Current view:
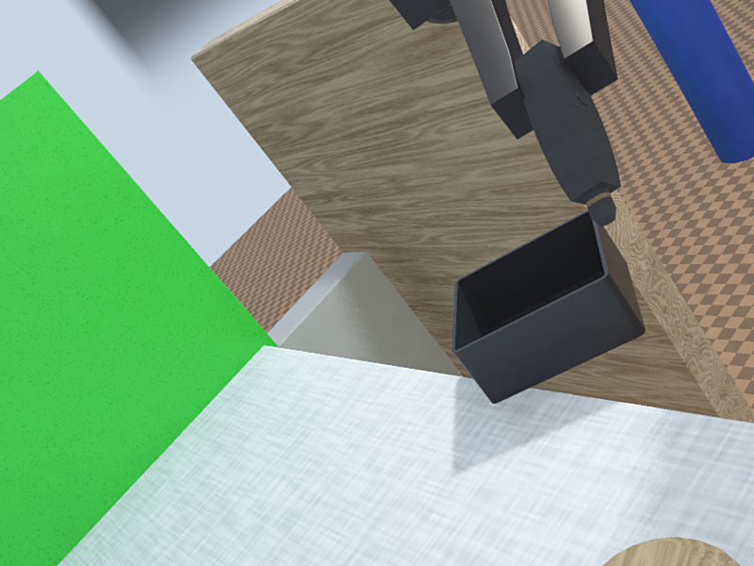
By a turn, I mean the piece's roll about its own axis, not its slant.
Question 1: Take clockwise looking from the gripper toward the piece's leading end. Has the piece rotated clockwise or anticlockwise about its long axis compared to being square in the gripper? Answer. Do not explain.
Clockwise

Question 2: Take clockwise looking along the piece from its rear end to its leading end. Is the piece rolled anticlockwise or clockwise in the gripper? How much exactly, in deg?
Clockwise, 15 degrees

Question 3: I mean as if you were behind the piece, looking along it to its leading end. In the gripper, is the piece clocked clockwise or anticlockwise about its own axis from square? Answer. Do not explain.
Clockwise

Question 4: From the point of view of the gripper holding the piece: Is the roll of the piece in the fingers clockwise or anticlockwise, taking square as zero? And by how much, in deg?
Clockwise, 15 degrees

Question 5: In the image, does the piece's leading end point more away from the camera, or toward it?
Toward
